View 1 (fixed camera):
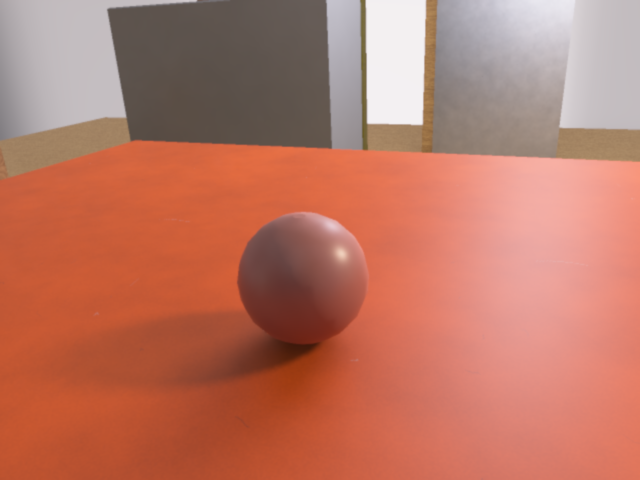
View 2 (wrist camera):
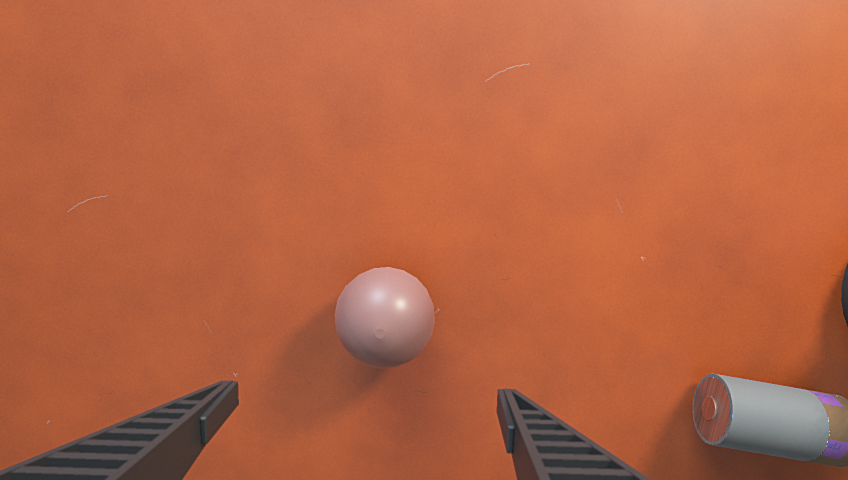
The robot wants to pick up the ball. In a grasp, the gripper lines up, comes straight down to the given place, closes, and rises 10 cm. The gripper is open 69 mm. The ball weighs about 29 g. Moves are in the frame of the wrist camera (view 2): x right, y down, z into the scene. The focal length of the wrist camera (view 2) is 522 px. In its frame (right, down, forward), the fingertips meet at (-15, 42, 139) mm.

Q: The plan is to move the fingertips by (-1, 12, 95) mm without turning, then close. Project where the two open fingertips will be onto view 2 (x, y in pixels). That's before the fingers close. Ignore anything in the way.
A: (311, 357) and (464, 361)

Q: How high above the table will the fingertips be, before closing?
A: 29 mm

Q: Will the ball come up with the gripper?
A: No

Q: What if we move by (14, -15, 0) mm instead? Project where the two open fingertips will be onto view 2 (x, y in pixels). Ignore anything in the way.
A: (289, 336) and (548, 343)

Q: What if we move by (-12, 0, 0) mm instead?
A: (193, 392) and (451, 400)

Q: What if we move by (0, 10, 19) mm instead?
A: (260, 407) and (488, 413)

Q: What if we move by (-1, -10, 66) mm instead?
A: (294, 319) and (470, 324)
